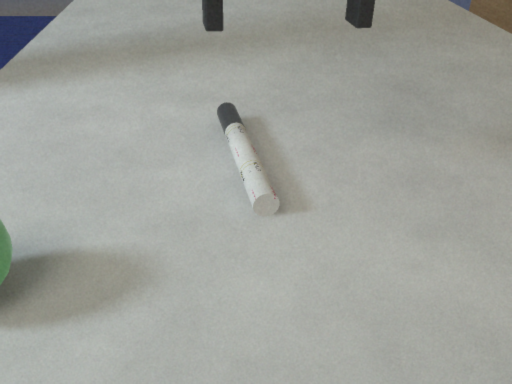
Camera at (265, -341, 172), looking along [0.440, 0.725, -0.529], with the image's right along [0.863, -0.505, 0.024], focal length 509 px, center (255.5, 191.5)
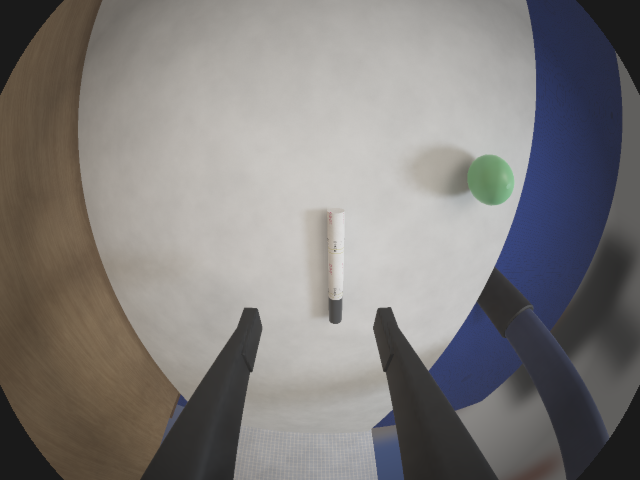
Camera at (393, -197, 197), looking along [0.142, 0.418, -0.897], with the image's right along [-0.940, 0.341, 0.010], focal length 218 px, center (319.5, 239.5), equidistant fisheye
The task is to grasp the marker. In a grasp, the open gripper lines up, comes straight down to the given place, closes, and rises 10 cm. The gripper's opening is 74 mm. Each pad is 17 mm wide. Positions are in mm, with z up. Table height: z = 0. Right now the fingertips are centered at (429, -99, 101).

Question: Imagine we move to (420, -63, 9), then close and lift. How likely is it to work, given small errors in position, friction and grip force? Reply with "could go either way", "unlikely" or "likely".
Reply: could go either way

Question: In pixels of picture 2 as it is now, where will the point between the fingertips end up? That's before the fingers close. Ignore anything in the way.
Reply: (337, 275)

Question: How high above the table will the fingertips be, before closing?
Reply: 9 mm

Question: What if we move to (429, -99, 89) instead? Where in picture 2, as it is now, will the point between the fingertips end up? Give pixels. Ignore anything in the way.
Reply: (317, 308)

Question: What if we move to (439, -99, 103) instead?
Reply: (302, 326)

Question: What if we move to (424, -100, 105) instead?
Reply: (324, 322)

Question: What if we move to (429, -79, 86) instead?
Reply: (326, 322)

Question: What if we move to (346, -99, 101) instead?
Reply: (442, 280)

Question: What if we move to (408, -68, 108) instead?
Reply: (362, 347)

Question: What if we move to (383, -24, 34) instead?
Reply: (383, 306)

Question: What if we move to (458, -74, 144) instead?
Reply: (288, 401)
